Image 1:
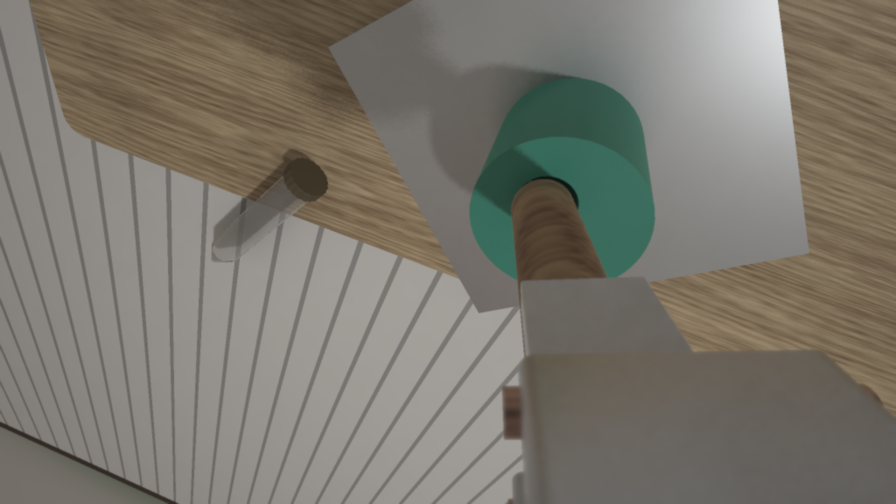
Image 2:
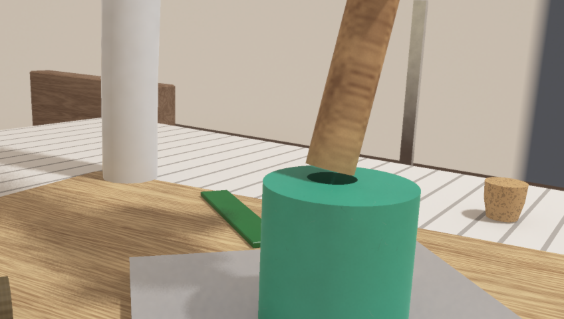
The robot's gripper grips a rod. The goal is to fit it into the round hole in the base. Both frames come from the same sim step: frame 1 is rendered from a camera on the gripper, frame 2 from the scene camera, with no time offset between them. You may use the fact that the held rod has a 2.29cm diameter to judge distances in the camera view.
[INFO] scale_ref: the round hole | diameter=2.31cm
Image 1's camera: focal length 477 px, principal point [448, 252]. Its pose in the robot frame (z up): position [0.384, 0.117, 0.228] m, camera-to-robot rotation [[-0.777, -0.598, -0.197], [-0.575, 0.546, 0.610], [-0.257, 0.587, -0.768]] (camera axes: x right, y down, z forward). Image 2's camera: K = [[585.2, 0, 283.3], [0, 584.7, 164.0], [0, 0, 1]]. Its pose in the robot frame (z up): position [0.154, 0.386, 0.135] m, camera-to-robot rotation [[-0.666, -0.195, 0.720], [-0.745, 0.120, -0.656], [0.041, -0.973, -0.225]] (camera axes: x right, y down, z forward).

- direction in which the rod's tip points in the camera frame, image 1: [0.09, -0.43, 0.90]
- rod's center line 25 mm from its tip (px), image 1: [549, 236]
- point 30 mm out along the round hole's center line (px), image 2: [336, 112]
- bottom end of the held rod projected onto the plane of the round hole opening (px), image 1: [543, 203]
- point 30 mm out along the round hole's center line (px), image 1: [538, 250]
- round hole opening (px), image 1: [547, 203]

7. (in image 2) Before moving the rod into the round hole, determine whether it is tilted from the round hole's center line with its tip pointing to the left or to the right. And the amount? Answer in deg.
left, 11°

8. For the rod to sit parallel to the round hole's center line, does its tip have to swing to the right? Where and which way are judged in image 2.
yes
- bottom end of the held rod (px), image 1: [542, 209]
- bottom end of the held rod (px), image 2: [329, 169]
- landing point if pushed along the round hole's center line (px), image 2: [329, 177]
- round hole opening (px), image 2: [332, 178]

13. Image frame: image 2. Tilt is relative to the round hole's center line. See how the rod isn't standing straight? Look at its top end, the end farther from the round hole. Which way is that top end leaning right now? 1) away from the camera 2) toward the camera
1

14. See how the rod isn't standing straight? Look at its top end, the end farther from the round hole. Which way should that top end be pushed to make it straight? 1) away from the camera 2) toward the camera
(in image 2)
2
